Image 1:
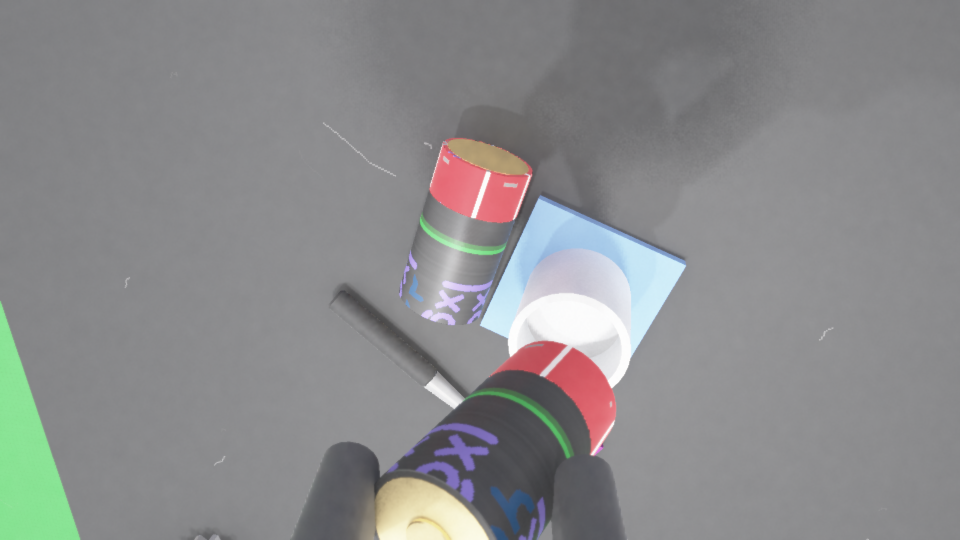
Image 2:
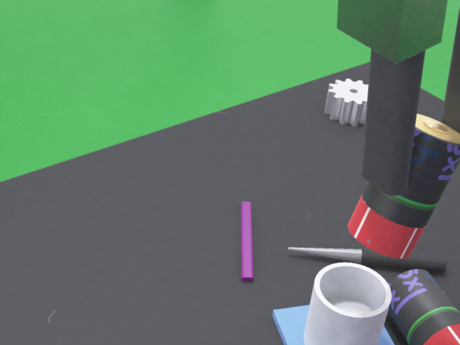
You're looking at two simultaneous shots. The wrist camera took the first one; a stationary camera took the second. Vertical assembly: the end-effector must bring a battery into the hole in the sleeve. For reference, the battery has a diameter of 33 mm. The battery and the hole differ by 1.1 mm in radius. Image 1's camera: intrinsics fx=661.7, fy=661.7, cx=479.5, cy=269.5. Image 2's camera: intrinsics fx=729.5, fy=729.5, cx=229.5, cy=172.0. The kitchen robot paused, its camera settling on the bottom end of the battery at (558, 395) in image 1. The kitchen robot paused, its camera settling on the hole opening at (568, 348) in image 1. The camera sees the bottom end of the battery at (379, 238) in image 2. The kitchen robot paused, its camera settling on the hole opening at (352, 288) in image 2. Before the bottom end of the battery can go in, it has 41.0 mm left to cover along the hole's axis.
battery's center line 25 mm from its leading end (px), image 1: (515, 444)
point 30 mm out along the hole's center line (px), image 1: (559, 398)
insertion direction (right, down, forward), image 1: [0.21, -0.38, 0.90]
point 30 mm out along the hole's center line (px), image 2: (363, 245)
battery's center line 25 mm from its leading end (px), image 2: (401, 195)
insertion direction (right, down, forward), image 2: [-0.08, 0.81, 0.58]
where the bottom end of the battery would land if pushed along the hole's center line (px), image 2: (363, 299)
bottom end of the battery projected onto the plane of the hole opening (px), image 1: (570, 326)
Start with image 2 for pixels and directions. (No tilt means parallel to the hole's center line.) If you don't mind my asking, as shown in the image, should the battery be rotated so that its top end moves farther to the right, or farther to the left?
Its top end should move 11° farther to the left.
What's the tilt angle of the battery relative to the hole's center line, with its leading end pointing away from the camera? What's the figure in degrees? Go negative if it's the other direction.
-15
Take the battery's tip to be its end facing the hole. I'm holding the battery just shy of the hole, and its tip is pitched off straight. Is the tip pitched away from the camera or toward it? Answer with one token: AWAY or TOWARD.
TOWARD
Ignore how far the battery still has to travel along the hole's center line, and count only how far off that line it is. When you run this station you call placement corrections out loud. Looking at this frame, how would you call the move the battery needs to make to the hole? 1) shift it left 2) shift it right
1
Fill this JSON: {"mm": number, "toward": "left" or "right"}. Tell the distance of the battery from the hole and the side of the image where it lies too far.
{"mm": 6.7, "toward": "right"}
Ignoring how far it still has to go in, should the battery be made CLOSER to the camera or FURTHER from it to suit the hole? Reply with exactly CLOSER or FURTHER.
FURTHER
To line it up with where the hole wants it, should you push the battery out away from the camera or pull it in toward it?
Push out
